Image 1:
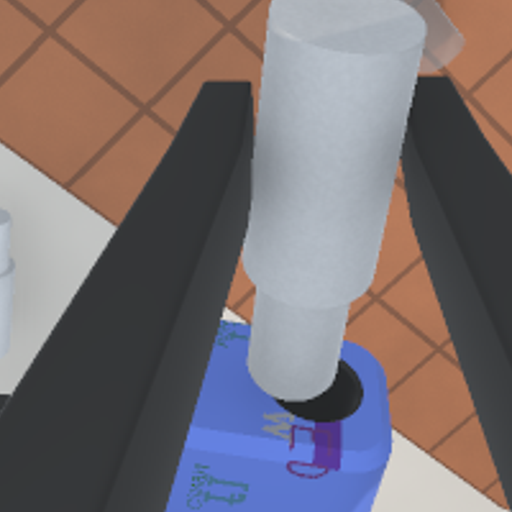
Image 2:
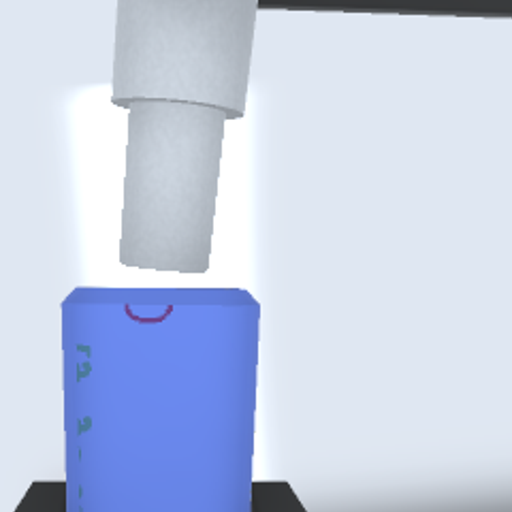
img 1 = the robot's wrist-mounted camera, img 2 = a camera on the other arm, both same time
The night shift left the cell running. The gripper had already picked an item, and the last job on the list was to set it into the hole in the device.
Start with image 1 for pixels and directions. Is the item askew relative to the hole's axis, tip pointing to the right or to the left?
Right
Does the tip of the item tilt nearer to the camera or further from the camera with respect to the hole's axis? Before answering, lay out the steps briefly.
Tip at (291, 366)
50 mm back along its center line: (335, 95)
If it were straight, that would be at (366, 85)
The difference has a component of 15.7 px nearer to the camera
At about 3.15 px/mm, that's 15.7 / 3.15 = 5.0 mm
Its back end leans asin(5.0 / 50) = 6° that way, so its tip points further from the camera
Answer: Further
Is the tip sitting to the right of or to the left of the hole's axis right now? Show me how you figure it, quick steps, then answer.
Tip at (291, 366), hole at (314, 383)
Gap along the axis ≈ 3.0 mm
Pushed straight in, it lands at (288, 380)
Its miss has a component of 26.7 px to the left
Scale that way ≈ 6.29 px/mm
Offset = 26.7 / 6.29 = 4.2 mm
Answer: Left
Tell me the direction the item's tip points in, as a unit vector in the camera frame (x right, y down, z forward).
[-0.13, 0.85, 0.51]
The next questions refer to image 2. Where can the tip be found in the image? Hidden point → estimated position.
(163, 268)
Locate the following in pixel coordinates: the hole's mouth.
(163, 287)
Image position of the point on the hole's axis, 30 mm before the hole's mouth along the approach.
(165, 81)
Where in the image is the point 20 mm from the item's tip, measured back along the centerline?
(176, 125)
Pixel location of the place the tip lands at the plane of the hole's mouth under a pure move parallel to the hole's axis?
(163, 287)
